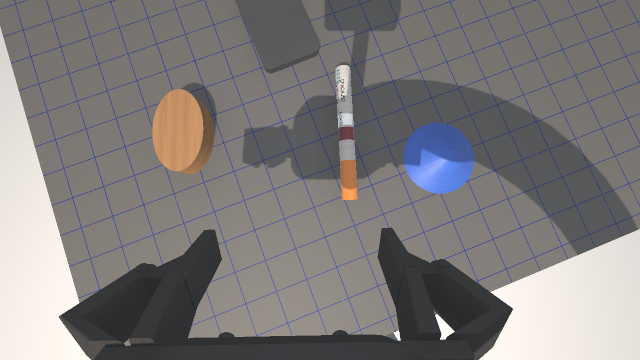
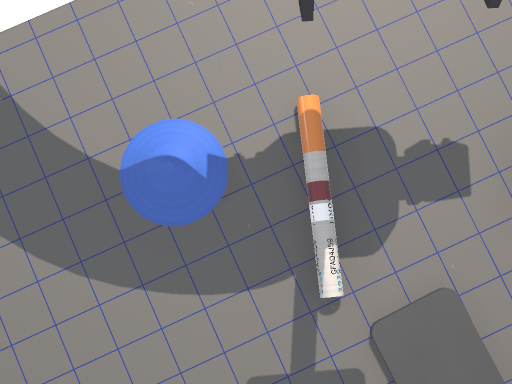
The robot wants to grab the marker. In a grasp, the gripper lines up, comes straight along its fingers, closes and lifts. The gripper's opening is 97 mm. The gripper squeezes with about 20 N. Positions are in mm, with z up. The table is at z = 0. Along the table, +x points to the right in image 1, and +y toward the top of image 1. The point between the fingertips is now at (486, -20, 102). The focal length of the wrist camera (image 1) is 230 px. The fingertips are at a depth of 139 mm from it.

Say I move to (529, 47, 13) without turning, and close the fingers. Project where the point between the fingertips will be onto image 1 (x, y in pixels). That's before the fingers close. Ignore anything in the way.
(348, 160)

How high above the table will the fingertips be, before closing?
13 mm

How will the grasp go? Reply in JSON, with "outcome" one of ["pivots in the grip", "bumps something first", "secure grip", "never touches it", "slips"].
{"outcome": "secure grip"}
